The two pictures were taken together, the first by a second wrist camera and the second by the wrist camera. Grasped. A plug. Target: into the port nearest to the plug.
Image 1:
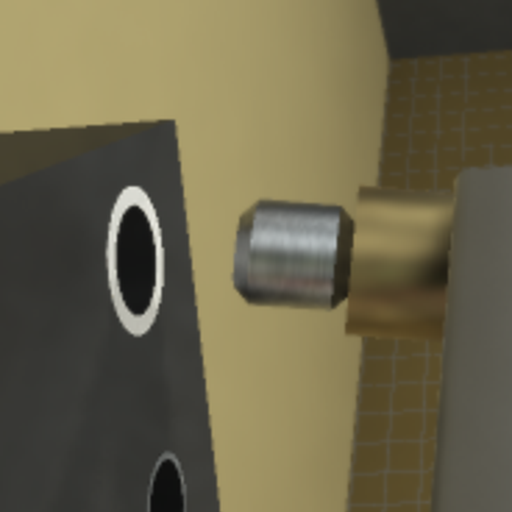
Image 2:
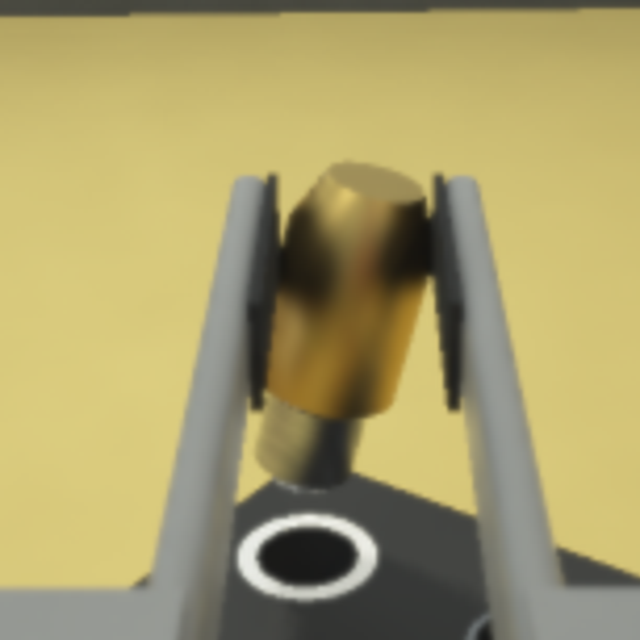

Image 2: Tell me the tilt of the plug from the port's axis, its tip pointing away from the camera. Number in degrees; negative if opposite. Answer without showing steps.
-0.5
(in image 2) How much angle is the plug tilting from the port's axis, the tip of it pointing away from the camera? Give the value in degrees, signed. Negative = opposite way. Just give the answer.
-0.5
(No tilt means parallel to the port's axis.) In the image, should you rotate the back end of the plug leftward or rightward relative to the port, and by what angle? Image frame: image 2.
Leftward, 13.8°
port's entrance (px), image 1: [136, 260]
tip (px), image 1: [238, 250]
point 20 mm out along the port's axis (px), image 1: [293, 249]
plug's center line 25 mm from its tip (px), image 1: [439, 266]
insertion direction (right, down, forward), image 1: [-0.99, 0.08, 0.08]
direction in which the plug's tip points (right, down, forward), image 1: [-0.99, -0.09, -0.09]
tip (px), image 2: [299, 472]
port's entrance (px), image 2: [307, 555]
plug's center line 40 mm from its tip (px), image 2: [373, 193]
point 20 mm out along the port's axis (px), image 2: [305, 426]
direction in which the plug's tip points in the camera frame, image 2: [-0.24, 0.91, 0.35]
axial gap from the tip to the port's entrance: 13 mm
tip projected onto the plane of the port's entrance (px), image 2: [301, 556]
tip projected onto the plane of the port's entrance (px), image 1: [134, 257]
